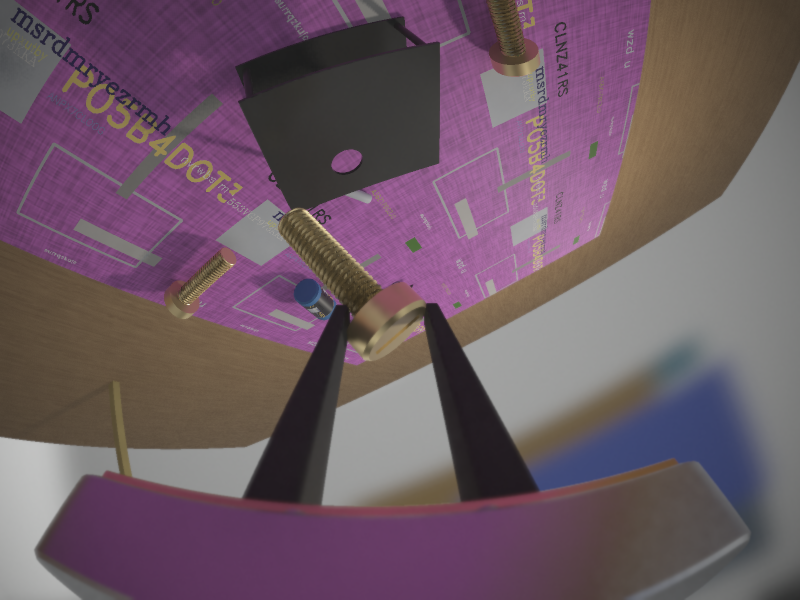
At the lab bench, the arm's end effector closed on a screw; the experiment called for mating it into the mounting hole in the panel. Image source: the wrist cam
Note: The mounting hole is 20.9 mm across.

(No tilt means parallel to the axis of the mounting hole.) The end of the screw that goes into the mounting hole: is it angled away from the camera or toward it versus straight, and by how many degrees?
Toward the camera, 2°
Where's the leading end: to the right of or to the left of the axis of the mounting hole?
Left
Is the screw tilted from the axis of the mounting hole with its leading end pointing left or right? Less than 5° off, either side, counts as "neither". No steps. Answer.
Left
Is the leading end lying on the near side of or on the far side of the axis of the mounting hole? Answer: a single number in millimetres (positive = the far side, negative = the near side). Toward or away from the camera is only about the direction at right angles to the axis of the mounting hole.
-9
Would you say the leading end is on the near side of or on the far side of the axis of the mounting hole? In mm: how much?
9 mm to the near side
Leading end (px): [292, 221]
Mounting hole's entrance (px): [347, 162]
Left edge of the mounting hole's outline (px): [331, 168]
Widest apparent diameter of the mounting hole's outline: 33 px
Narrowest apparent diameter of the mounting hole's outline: 23 px
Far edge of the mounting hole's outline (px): [350, 173]
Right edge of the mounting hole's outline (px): [362, 157]
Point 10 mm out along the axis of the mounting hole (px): [351, 171]
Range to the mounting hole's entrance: 23.4 cm
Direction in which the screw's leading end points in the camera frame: [-0.66, -0.68, 0.31]
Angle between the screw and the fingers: 55°
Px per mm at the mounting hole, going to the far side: 1.1
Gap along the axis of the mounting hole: 40 mm
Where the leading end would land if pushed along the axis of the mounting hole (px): [280, 176]
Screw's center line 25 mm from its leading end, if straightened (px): [302, 256]
